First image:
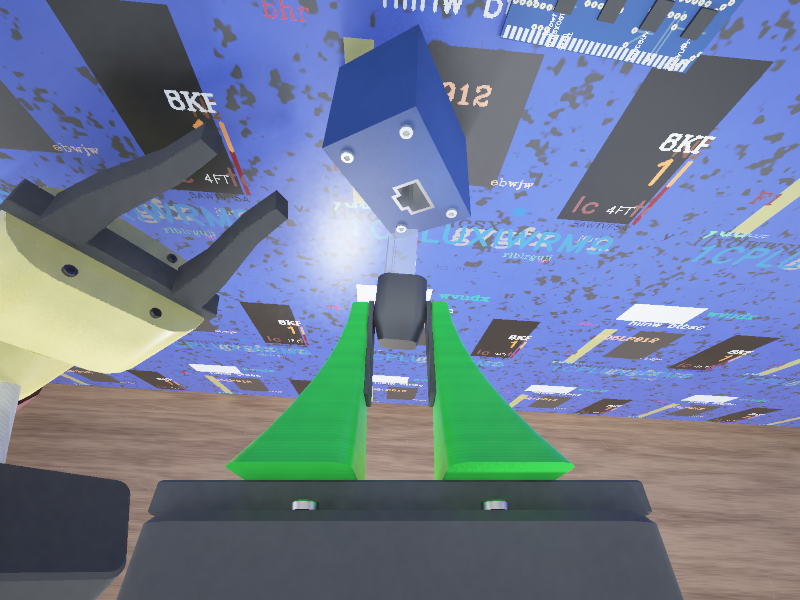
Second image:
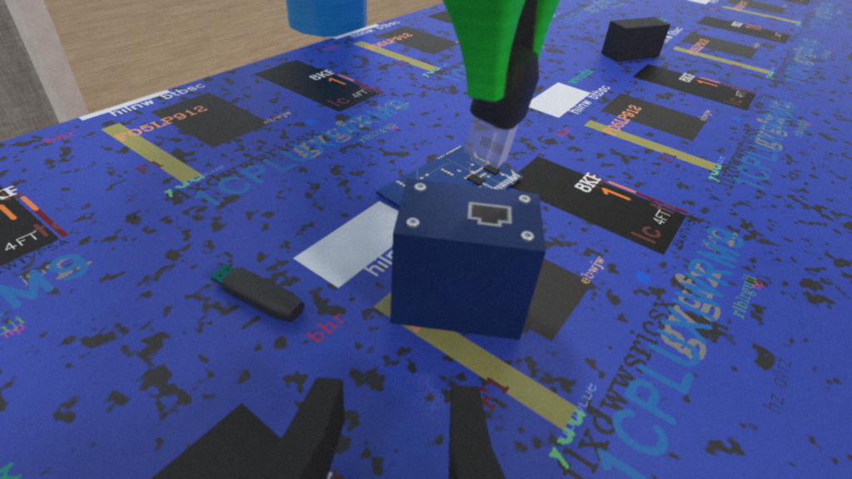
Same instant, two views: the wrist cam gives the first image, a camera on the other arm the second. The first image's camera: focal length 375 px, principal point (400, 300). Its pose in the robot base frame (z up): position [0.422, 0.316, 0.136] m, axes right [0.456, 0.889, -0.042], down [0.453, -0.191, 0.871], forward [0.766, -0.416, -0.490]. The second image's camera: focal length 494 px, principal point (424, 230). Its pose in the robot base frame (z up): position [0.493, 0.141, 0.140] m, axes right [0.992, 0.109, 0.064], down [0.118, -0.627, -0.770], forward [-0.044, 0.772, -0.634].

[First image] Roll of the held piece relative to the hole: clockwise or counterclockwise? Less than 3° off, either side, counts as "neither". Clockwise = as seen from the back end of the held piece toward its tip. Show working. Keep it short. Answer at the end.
Across its tip, its midline runs from (392, 237) to (421, 239)
Matched to the hole, that would run from (394, 240) to (419, 235)
So it's rolled about 27° clockwise
Answer: clockwise
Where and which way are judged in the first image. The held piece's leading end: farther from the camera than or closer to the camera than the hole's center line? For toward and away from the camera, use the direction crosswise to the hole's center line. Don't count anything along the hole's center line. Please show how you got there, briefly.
The first image: tip at (406, 238), hole at (414, 197)
The second image: tip at (485, 156), hole at (489, 212)
Let g be the gap along the axis, d the offset away from the first image's camera, and s the offset to the right in the first image
s ≈ -1.9 mm
In the first image it looks 12.0 mm out along the axis: 0.71 g + 0.7 d + 0.01 s = 12.0
In the second image it looks 16.7 mm out along the axis: 0.81 g - 0.22 d + 0.55 s = 16.7
Solving: g = 20.8 mm, d = -4.0 mm
Answer: closer
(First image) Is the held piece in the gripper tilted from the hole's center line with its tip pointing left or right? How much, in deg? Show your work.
Tip at (406, 238)
30 mm back along its center line: (398, 332)
If it were straight, that would be at (403, 327)
The difference has a component of 4.7 px left
At about 3.7 px/mm, that's 4.7 / 3.7 = 1.3 mm
Its back end leans asin(1.3 / 30) = 2° that way, so its tip points right
Answer: 2° right
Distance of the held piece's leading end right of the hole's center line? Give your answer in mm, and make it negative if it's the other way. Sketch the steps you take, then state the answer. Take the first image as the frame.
Tip at (406, 238), hole at (414, 197)
Gap along the axis ≈ 20.9 mm
Pushed straight in, it lands at (408, 188)
Its miss has a component of 5.7 px left
Scale that way ≈ 2.97 px/mm
Offset = 5.7 / 2.97 = 1.9 mm
Answer: -1.9
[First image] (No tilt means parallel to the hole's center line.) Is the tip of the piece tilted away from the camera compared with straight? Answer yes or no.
no
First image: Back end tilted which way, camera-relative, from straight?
Away from the camera.
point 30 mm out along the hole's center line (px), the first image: (411, 271)
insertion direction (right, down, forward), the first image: [0.04, -0.87, 0.49]
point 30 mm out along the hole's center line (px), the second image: (504, 131)
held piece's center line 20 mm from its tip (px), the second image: (502, 98)
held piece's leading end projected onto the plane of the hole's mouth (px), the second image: (476, 210)
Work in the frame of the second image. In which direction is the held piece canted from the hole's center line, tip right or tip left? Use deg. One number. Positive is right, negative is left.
-6
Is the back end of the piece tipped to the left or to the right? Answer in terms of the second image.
right
